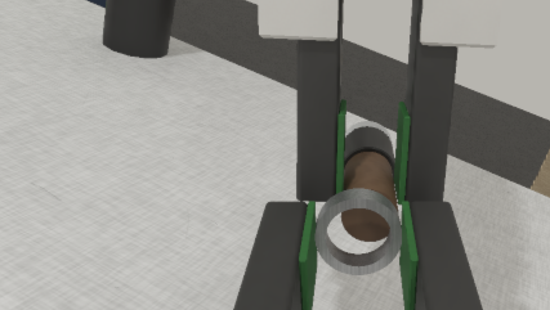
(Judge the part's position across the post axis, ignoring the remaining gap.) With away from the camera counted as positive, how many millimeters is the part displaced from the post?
0.9 mm
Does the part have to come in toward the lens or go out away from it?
in
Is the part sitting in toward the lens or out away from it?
out
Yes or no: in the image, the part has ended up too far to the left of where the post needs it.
Yes
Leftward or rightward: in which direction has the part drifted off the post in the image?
Leftward
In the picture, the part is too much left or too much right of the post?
Too much left
